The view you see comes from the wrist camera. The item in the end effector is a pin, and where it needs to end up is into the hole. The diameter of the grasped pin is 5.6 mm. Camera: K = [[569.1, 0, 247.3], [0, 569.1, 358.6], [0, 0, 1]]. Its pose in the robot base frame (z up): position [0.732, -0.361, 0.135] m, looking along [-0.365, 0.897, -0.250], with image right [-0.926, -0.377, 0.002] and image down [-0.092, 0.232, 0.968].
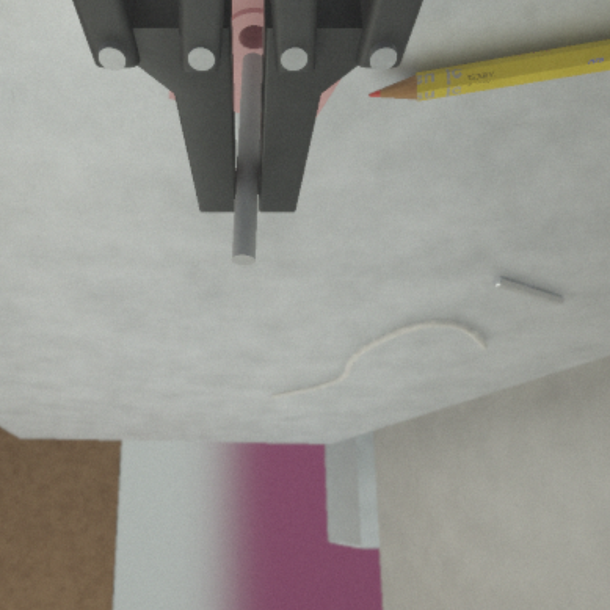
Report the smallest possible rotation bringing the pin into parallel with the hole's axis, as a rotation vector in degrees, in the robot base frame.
[0, -3, 0]
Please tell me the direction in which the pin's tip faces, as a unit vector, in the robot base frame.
[-0.05, -0.01, -1.00]
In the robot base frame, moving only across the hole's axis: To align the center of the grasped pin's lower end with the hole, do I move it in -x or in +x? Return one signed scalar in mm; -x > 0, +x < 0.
-0.8
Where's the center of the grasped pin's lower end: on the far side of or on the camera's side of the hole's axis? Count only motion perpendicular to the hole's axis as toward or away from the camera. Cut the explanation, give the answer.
far side
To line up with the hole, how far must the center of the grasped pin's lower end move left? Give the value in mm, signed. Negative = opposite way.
-0.3
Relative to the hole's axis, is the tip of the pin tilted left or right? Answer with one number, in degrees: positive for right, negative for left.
3
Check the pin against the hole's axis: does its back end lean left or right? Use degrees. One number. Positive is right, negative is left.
-3
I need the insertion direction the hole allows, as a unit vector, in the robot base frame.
[0.00, 0.00, -1.00]
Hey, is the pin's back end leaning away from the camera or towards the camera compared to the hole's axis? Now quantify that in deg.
towards, 1°
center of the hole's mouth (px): (254, 38)
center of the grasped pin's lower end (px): (253, 61)
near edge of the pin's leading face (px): (253, 52)
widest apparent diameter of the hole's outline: 30 px
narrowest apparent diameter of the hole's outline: 23 px
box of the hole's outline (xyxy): [239, 26, 268, 49]
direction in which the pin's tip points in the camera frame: [0.04, -0.96, 0.26]
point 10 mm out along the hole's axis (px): (254, 71)
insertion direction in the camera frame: [0.00, -0.97, 0.25]
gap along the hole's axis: 4.5 mm
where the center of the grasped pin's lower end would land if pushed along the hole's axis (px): (253, 46)
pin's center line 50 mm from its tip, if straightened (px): (254, 238)
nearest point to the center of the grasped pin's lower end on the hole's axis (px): (254, 52)
